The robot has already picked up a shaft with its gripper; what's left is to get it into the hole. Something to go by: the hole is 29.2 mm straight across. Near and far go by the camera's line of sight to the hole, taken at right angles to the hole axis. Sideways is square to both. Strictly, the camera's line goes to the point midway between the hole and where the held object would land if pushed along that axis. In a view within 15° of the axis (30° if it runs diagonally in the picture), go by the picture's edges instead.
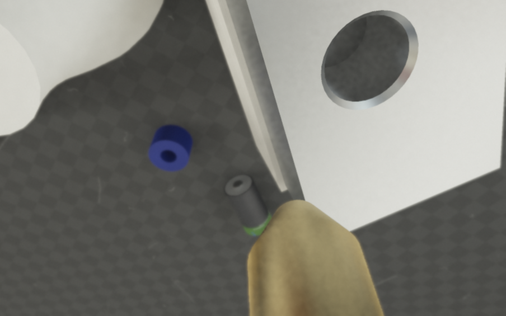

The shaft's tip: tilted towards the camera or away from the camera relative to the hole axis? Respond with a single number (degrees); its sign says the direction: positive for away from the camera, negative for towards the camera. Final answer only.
10

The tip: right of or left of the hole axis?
left

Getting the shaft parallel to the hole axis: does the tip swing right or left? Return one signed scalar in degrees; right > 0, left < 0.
-10
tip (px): (296, 217)
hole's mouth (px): (370, 62)
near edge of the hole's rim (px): (348, 30)
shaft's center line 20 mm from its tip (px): (306, 272)
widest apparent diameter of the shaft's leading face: 46 px
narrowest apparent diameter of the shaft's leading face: 34 px
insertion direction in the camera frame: [-0.25, -0.53, 0.81]

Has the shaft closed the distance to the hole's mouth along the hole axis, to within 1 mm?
no
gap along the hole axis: 32.8 mm
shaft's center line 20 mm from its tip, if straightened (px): (326, 272)
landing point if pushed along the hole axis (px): (261, 152)
